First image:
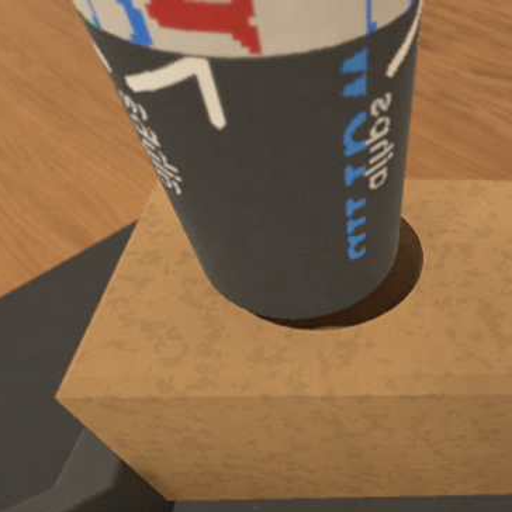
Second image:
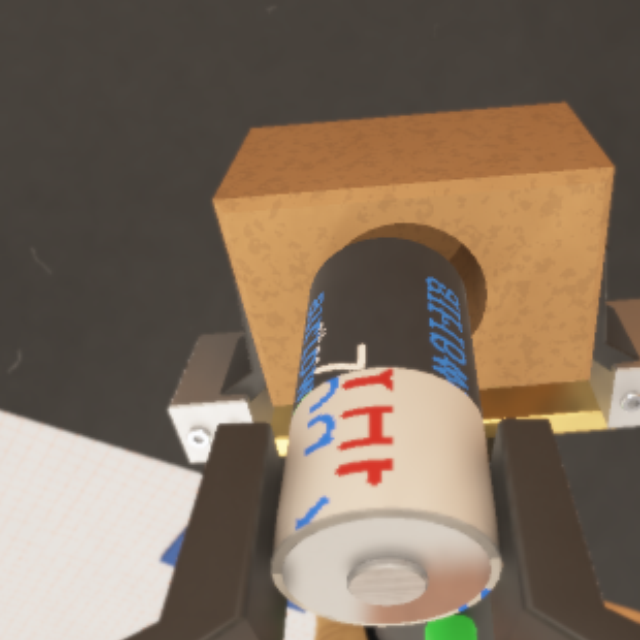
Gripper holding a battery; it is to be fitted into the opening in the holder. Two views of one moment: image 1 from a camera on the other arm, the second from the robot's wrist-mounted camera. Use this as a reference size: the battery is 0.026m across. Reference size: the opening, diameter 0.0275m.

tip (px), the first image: (300, 239)
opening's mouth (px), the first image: (322, 251)
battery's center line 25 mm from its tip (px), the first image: (265, 30)
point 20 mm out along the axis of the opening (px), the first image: (310, 98)
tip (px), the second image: (388, 305)
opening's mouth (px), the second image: (405, 300)
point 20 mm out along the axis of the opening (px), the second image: (408, 371)
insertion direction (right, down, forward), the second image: [-0.05, -0.64, 0.76]
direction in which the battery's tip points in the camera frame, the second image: [-0.05, -0.73, 0.69]
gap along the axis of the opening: 1.7 mm
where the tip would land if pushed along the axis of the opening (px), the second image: (388, 299)
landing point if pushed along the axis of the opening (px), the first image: (302, 249)
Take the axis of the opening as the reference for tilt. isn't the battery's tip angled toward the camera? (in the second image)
yes
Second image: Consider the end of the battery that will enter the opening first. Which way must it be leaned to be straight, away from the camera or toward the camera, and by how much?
Away from the camera, 6°
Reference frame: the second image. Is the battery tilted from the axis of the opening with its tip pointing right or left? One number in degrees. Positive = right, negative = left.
0
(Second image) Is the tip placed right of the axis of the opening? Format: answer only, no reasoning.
no
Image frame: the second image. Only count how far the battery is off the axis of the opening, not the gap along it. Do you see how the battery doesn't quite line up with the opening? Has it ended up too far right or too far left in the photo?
It's ended up too far left.
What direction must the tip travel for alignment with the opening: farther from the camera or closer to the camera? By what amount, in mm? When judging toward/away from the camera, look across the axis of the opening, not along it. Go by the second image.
farther, 0.2 mm
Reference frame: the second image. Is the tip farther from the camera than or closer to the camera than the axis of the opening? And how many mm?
closer, 0.2 mm
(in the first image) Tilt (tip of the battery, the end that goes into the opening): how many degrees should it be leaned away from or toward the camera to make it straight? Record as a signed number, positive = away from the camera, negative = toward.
-6°
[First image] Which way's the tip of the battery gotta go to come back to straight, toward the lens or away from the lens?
Toward
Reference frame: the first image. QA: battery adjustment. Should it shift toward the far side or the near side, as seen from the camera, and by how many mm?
Near side, 0.8 mm
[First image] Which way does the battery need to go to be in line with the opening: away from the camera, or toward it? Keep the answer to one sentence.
It needs to go toward the camera.
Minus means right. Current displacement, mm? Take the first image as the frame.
2.8 mm
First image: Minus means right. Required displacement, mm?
-2.8 mm
